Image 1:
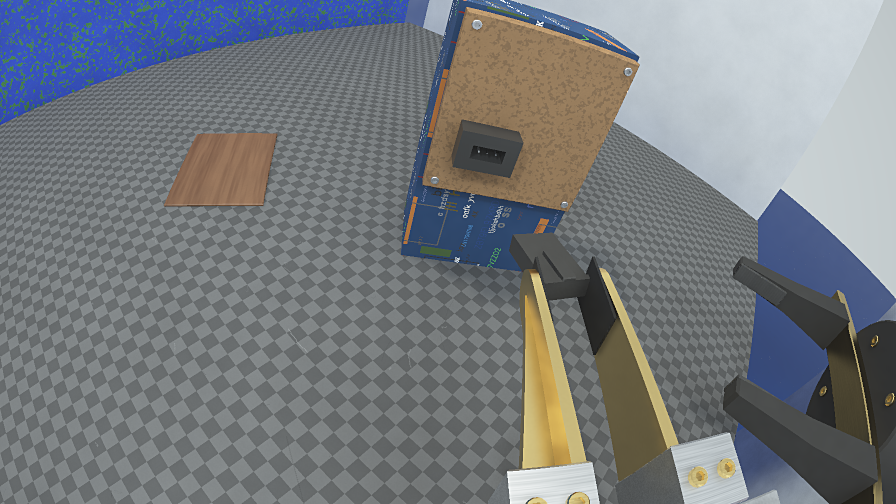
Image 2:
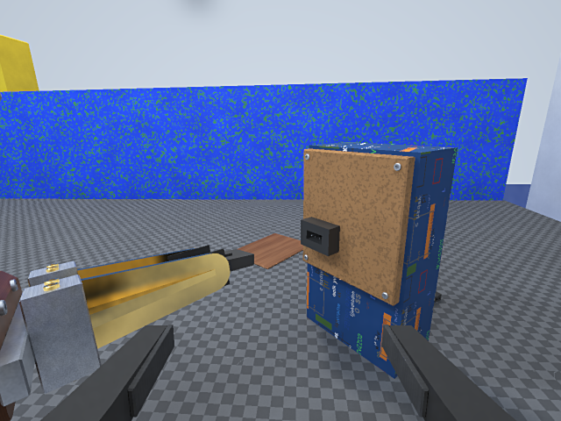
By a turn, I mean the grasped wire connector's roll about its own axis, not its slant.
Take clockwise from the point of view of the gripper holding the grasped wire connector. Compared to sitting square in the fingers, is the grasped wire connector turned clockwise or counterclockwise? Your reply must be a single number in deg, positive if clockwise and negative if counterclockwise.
6
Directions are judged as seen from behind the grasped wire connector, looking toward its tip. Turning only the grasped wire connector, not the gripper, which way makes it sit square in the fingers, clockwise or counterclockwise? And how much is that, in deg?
6° counterclockwise
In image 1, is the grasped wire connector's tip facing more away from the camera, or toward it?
away
